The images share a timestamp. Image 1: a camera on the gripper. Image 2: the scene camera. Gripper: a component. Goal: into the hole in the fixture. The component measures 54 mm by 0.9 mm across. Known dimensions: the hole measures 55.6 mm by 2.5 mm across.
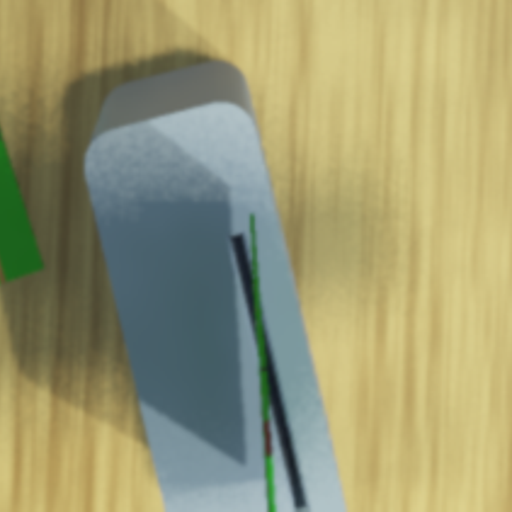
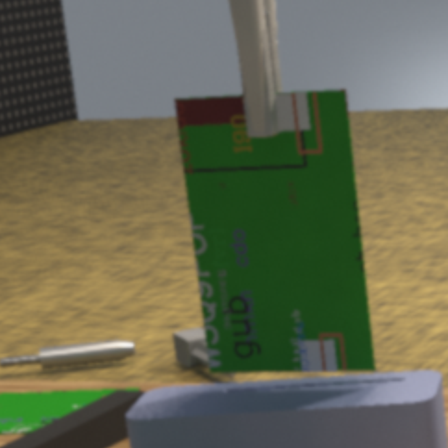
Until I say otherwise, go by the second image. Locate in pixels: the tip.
(291, 371)
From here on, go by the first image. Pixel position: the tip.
(259, 352)
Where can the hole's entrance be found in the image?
(268, 373)
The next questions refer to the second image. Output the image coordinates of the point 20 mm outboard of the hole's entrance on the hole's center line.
(307, 322)
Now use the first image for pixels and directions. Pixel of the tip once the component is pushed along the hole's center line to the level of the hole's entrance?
(258, 341)
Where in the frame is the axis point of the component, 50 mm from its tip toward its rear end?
(270, 505)
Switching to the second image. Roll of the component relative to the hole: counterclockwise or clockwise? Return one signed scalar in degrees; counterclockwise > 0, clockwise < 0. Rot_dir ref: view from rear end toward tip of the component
-10
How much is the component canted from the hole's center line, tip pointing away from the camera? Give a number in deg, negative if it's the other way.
1
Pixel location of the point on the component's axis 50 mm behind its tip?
(273, 213)
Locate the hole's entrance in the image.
(314, 384)
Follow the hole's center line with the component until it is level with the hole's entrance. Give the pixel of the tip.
(293, 386)
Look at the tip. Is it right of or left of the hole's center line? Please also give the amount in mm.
left, 6 mm
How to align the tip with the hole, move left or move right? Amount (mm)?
right, 6 mm
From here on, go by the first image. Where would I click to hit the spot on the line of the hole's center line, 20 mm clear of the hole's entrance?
(274, 425)
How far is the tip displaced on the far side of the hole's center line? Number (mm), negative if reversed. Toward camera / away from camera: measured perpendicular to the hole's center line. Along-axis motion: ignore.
-6
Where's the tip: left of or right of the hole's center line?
left
